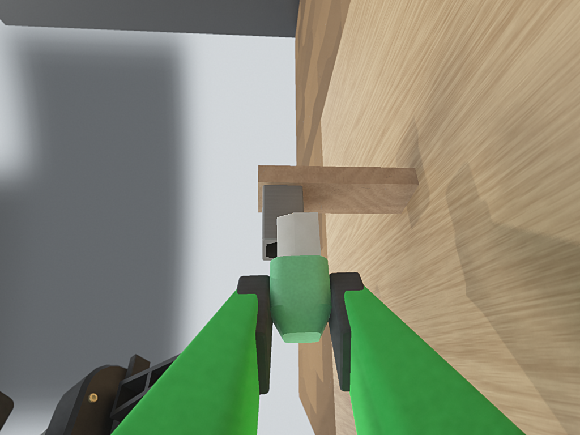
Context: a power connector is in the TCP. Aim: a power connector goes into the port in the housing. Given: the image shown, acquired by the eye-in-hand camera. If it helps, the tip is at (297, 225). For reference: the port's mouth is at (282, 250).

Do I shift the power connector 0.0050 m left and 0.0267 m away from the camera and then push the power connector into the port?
No. Turn the power connector 5 degrees clockwise, as seen from its tail end. Then make that move, and guide it straight in.

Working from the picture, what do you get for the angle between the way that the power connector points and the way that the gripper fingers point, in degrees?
40 degrees

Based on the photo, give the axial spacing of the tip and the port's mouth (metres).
0.0042 m

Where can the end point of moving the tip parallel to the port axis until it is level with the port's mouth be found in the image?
(296, 212)

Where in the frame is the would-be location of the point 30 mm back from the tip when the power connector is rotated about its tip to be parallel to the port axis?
(301, 325)
